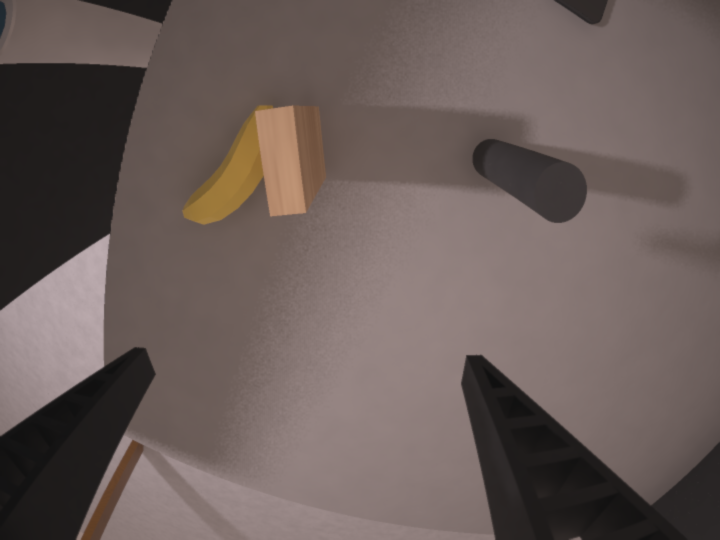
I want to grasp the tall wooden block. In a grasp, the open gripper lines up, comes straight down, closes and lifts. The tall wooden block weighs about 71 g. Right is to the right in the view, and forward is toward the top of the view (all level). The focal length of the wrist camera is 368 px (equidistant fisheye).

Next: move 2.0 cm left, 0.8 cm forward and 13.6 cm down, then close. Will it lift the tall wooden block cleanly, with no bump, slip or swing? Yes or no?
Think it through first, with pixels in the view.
Open fingertips: [222, 220] and [383, 216]
Their height above the table: 6.9 cm
Way in: clear.
Between the pads: nothing. They close 0.6 cm to the side of it.
Answer: No

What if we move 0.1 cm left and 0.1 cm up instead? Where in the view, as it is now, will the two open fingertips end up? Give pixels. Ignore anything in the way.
[148, 362] and [461, 371]

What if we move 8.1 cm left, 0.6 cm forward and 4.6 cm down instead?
[68, 282] and [245, 284]
